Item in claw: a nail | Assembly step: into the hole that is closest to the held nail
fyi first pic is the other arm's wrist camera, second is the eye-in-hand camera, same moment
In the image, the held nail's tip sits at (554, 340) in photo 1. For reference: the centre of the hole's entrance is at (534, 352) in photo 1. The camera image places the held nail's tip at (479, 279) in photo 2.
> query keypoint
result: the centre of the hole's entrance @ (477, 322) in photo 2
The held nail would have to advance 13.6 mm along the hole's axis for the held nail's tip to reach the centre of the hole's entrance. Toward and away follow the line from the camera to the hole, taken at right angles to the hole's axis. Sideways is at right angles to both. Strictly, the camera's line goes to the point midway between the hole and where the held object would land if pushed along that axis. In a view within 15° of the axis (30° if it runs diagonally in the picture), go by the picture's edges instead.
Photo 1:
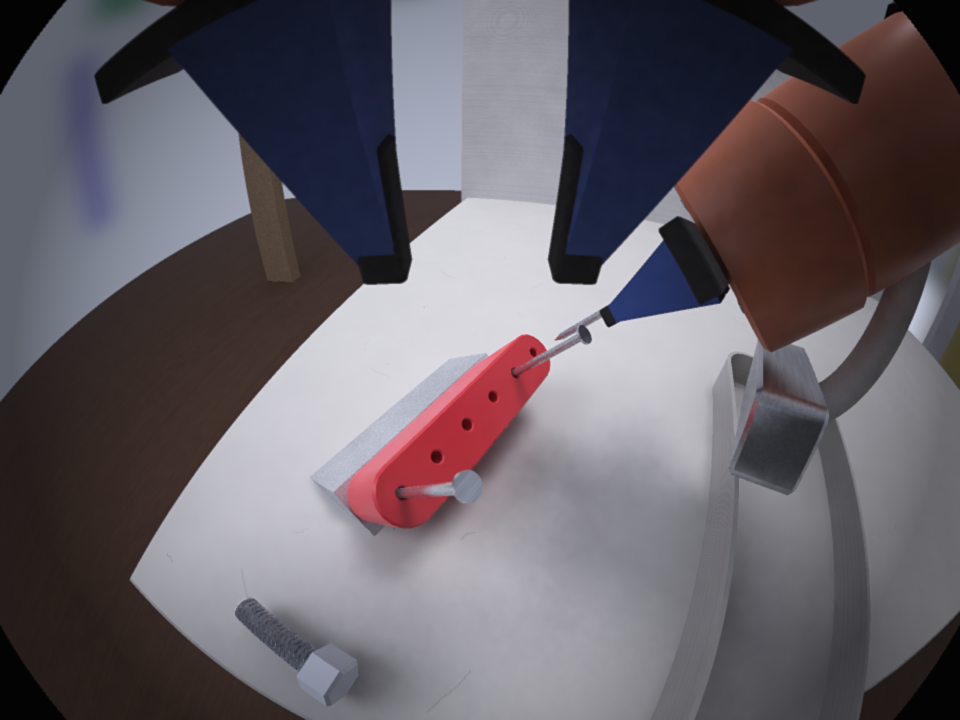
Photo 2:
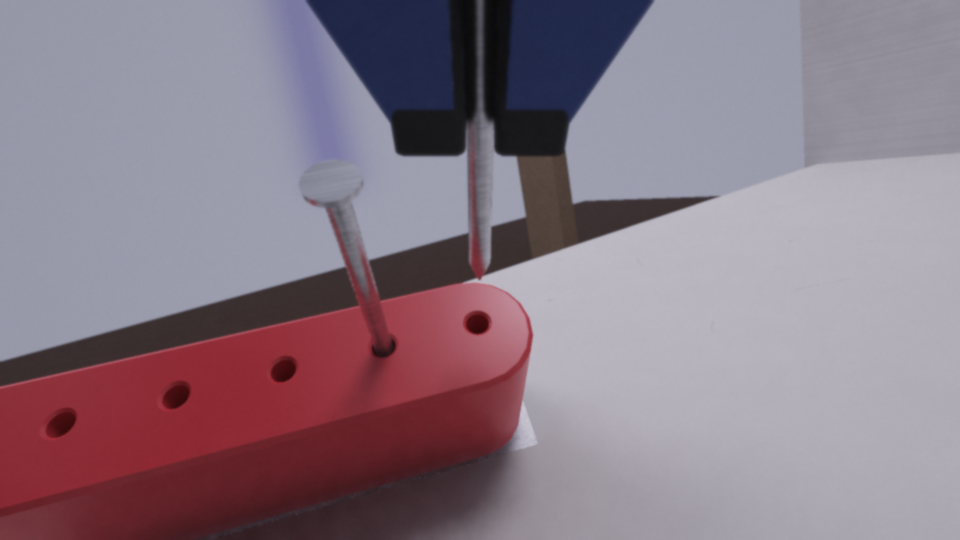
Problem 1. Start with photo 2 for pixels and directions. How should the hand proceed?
It's lined up and straight, so guide it straight in.
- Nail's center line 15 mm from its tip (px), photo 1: (579, 325)
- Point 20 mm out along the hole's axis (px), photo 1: (564, 334)
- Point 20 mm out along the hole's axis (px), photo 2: (476, 254)
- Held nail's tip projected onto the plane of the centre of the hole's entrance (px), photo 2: (479, 322)
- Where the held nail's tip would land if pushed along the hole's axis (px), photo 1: (534, 352)
